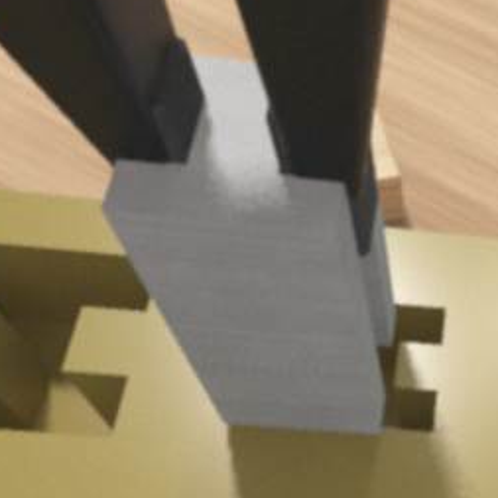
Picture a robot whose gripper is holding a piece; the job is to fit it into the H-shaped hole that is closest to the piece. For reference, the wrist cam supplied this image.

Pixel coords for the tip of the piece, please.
[313, 364]
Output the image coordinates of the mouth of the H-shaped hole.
[365, 361]
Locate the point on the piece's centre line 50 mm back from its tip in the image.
[241, 142]
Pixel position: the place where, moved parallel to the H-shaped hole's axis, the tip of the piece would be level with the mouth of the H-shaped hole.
[315, 368]
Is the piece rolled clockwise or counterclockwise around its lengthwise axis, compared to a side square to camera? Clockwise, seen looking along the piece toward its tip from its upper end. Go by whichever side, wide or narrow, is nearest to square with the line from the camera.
clockwise
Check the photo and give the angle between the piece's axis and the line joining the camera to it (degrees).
33.8°
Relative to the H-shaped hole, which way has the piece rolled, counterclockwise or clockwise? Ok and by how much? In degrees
0.0°
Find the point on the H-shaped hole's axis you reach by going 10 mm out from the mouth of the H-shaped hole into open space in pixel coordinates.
[358, 329]
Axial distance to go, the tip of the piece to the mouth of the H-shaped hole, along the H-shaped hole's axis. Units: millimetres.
1.4 mm
